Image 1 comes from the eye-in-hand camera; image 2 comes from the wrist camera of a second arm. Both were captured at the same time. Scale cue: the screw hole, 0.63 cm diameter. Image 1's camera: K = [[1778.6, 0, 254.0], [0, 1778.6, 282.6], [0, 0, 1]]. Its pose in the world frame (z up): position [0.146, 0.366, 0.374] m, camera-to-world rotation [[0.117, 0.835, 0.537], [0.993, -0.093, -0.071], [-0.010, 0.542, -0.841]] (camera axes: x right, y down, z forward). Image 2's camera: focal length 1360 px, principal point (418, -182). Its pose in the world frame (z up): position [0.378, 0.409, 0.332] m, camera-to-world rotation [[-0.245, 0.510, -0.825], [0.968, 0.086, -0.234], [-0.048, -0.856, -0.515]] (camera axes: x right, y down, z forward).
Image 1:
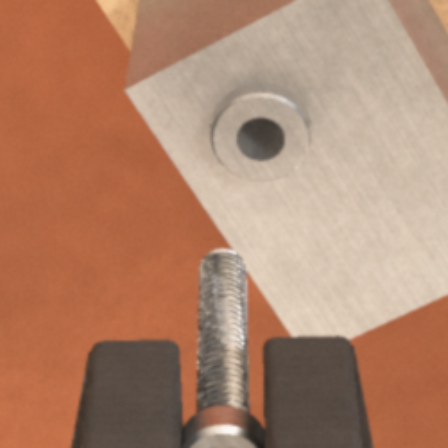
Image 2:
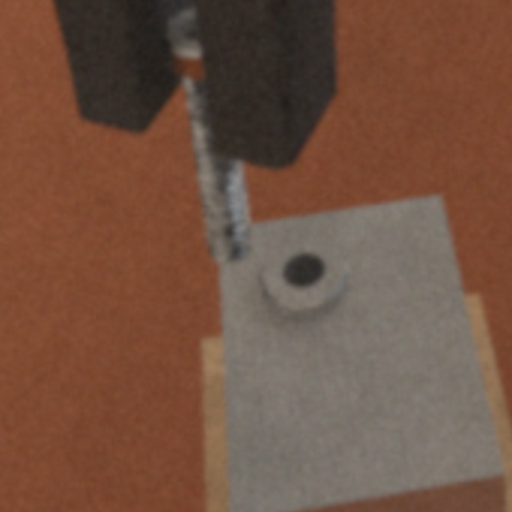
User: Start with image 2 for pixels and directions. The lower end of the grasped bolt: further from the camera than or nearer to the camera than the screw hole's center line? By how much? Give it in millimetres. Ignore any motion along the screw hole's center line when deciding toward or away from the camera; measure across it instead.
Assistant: Nearer, 6.2 mm
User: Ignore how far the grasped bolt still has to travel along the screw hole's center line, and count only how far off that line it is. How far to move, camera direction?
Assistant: 6.2 mm away from the camera.
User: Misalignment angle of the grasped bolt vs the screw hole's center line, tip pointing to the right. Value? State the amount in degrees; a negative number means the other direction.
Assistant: -1
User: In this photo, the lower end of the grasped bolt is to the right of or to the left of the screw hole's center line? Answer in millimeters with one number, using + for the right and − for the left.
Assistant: -9.5
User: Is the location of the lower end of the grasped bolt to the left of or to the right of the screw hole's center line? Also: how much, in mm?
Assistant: Left, 9.5 mm
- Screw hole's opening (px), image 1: (260, 139)
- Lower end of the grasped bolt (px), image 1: (222, 267)
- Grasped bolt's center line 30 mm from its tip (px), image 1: (222, 413)
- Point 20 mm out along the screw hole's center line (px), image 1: (259, 219)
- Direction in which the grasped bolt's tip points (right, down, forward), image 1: [-0.02, -0.54, 0.84]
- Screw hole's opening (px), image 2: (303, 270)
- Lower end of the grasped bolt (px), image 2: (231, 248)
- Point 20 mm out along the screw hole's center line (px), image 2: (290, 171)
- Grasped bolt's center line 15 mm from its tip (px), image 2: (219, 168)
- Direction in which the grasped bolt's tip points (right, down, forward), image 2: [0.02, 0.85, 0.52]
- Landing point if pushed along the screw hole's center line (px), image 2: (243, 317)
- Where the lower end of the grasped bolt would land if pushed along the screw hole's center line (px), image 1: (225, 209)
